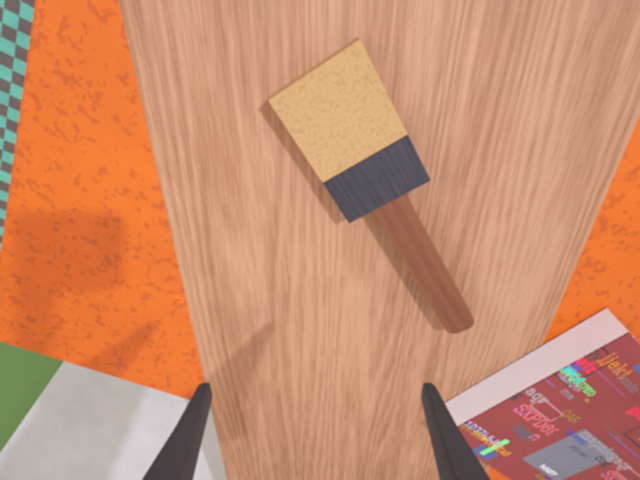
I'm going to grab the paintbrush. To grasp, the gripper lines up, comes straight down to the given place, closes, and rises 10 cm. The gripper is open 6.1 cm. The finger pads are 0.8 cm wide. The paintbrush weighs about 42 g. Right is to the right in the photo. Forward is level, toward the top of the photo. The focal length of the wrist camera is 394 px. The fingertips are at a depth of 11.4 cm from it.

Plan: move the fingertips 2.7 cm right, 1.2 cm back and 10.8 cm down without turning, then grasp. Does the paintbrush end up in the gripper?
No

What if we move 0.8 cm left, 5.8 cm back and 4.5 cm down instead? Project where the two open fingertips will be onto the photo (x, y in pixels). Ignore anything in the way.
(233, 388) and (365, 388)

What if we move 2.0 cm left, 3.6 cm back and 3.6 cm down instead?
(194, 372) and (341, 372)

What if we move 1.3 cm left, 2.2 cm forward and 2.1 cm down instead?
(173, 283) and (374, 284)

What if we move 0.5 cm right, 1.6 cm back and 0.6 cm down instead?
(239, 404) and (427, 404)

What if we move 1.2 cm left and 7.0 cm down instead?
(221, 255) and (359, 256)

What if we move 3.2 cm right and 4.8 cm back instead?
(321, 477) and (493, 477)
